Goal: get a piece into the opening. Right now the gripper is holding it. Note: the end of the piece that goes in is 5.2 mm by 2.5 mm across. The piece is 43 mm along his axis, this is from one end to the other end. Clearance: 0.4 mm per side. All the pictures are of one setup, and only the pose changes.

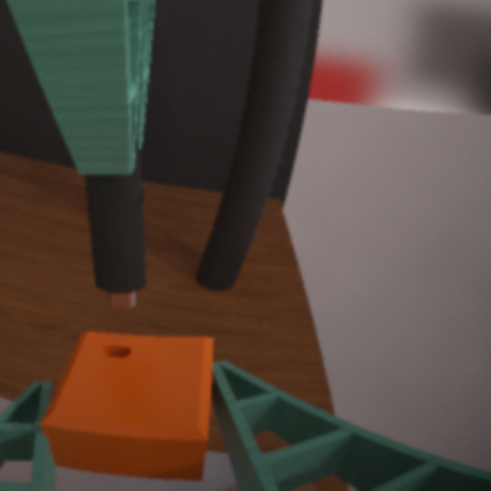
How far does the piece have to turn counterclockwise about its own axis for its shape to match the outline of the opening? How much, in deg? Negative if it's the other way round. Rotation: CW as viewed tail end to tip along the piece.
-1

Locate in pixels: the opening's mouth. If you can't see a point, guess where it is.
[115, 351]

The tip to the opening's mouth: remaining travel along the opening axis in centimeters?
0.65 cm

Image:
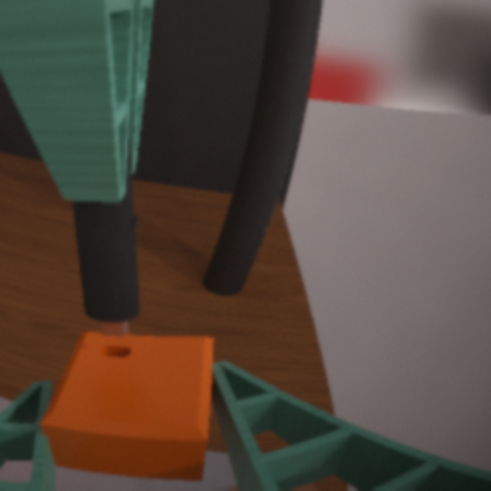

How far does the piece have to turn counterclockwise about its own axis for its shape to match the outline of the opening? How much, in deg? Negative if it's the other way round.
0

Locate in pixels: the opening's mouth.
[115, 351]

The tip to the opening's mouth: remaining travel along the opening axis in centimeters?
0.53 cm

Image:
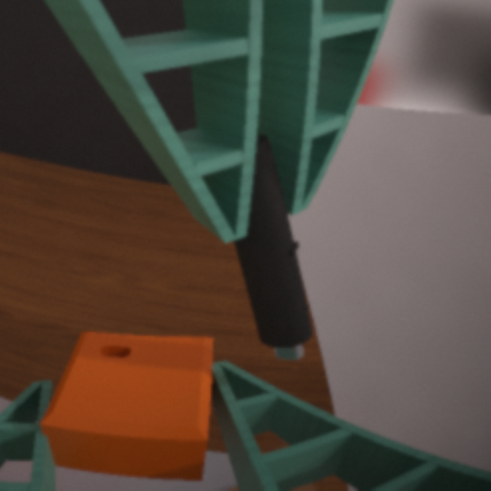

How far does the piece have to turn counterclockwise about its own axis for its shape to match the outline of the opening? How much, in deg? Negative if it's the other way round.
29

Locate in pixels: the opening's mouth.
[115, 351]

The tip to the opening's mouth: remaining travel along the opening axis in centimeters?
0.08 cm

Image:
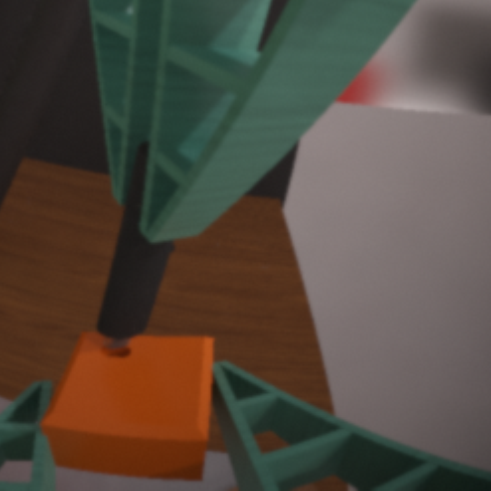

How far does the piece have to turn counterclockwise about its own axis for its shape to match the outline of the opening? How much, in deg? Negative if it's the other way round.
-35

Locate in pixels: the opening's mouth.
[115, 351]

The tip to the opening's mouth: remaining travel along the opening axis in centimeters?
0.07 cm

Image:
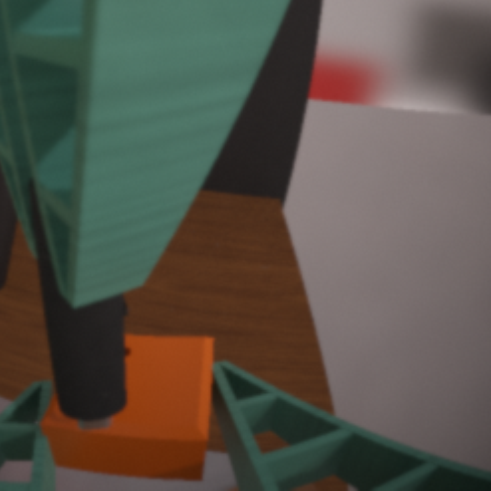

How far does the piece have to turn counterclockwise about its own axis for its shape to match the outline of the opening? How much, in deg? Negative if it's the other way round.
-22

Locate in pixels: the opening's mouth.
[115, 351]

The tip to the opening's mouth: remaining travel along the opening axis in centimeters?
0.24 cm

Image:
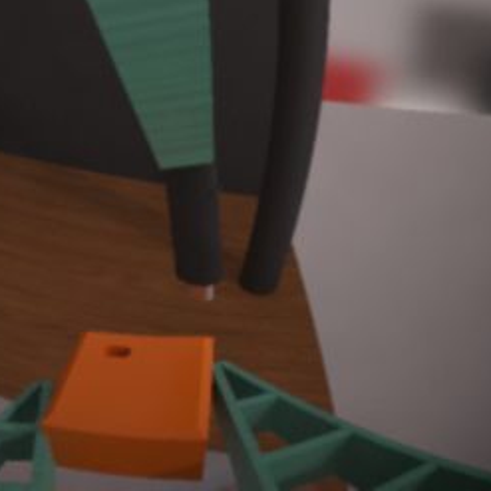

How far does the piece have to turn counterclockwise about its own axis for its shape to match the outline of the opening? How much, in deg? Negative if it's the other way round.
31

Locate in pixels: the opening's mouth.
[115, 351]

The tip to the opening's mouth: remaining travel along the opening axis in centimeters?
0.75 cm

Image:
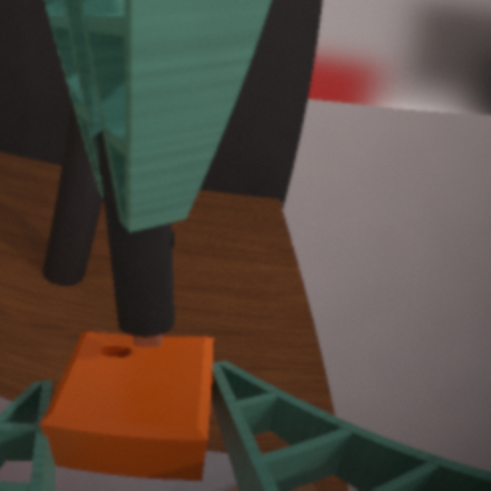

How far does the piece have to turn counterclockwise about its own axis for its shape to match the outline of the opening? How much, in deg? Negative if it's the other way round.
-6

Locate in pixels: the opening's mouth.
[115, 351]

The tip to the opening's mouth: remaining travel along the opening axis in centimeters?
0.32 cm
